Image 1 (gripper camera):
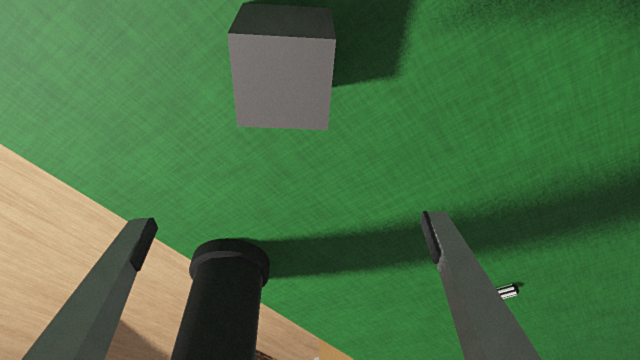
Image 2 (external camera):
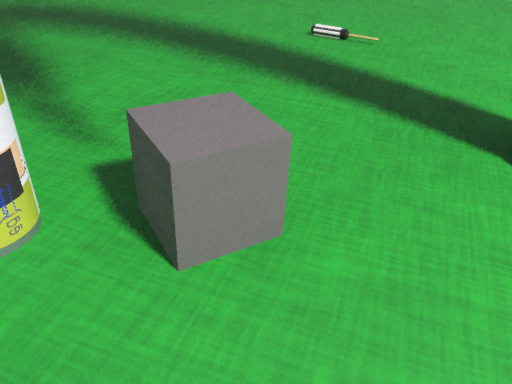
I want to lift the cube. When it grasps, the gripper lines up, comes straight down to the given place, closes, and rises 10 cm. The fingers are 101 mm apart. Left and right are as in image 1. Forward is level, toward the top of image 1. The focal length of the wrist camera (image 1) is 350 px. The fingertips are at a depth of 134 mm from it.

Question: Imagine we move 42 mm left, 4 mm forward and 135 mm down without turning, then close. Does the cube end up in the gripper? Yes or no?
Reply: No

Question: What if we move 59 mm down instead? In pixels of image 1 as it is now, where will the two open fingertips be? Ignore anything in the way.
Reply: (194, 135) and (393, 131)

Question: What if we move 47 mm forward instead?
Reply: (106, 113) and (451, 106)

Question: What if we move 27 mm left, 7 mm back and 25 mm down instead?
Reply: (119, 191) and (344, 186)

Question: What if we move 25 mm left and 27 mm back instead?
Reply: (117, 266) and (351, 260)
